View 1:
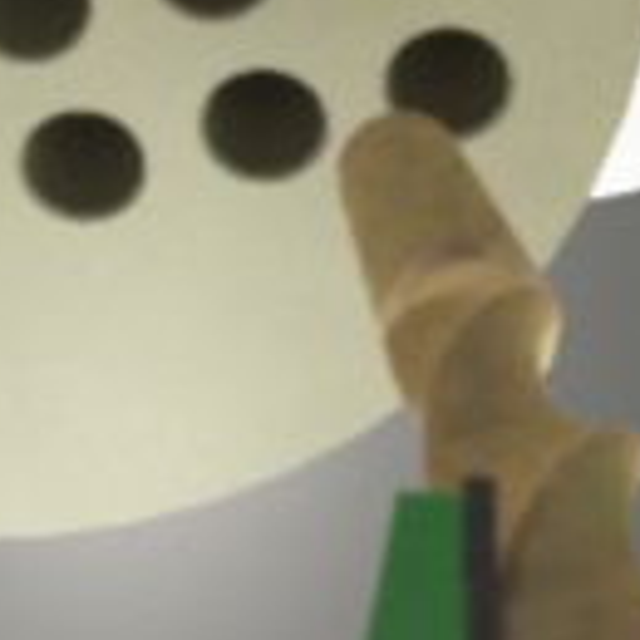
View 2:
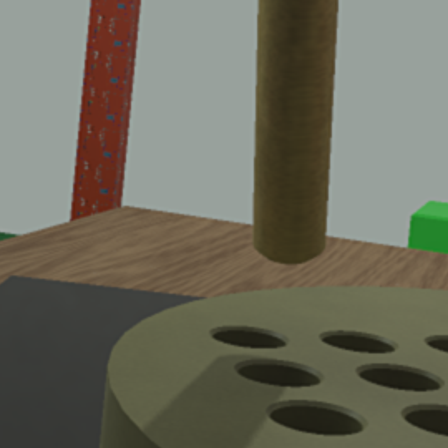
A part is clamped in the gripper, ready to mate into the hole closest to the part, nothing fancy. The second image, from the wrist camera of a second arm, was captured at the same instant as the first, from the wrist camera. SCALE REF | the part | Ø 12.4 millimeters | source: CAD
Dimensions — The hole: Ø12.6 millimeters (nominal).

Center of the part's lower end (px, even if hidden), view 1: [399, 173]
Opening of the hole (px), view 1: [448, 84]
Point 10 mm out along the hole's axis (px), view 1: [451, 135]
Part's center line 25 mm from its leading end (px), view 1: [424, 227]
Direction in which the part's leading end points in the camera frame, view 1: [-0.06, -0.02, 1.00]
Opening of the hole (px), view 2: [249, 336]
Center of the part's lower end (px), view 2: [288, 248]
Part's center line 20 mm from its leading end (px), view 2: [292, 142]
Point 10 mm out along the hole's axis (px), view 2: [255, 278]
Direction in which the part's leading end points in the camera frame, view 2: [-0.01, 0.92, 0.39]
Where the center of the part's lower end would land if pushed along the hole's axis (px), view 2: [279, 338]
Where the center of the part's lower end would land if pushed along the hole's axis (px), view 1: [397, 92]
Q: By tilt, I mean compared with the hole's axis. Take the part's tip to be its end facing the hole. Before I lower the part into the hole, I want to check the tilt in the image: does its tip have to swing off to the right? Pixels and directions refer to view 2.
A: No
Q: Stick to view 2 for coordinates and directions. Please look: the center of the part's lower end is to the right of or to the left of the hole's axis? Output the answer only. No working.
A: Right
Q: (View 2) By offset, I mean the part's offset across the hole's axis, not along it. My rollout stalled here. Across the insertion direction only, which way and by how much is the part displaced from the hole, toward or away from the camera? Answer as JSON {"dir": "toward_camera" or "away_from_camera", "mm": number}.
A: {"dir": "away_from_camera", "mm": 1.0}
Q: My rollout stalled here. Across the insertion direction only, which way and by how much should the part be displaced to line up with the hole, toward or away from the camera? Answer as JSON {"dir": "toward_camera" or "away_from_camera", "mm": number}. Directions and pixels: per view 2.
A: {"dir": "toward_camera", "mm": 1.0}
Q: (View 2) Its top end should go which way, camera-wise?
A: Away from the camera.
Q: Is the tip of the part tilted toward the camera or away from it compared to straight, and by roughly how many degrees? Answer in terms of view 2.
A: Away from the camera, 22°
